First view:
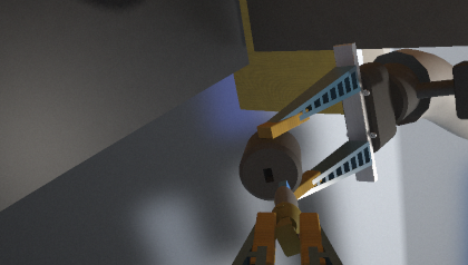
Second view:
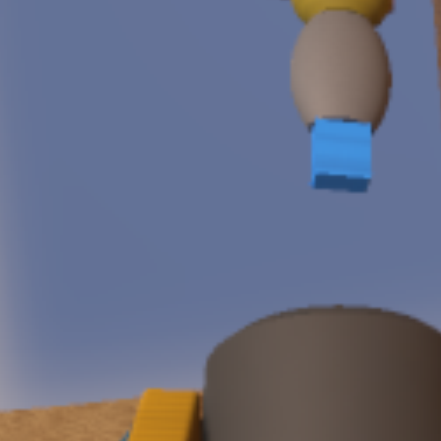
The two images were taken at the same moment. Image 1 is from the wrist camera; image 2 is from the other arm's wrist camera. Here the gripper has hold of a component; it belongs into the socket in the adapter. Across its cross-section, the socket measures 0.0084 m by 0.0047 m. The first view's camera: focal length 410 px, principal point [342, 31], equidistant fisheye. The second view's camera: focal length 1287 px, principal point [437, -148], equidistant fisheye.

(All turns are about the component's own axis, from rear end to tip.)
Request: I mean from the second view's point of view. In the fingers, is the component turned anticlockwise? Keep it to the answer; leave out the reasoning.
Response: no
